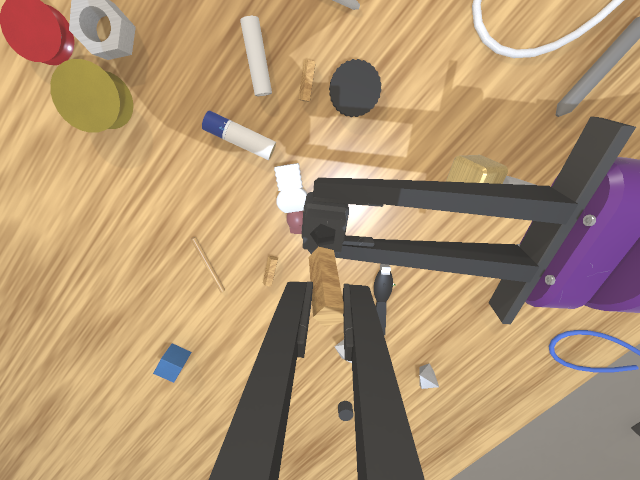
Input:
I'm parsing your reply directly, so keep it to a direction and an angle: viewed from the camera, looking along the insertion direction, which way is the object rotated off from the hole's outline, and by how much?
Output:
counterclockwise 4°
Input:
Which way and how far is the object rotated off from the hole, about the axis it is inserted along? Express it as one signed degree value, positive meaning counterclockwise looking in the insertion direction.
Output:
+4°
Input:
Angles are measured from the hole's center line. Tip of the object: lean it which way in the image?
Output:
Right
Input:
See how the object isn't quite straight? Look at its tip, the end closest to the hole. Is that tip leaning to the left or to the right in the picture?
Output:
Left
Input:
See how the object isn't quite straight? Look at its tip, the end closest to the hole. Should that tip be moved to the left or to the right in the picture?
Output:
Right
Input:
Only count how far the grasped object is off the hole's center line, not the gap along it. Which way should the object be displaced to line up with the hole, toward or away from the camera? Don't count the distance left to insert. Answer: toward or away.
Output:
toward
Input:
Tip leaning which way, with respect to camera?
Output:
Toward the camera.
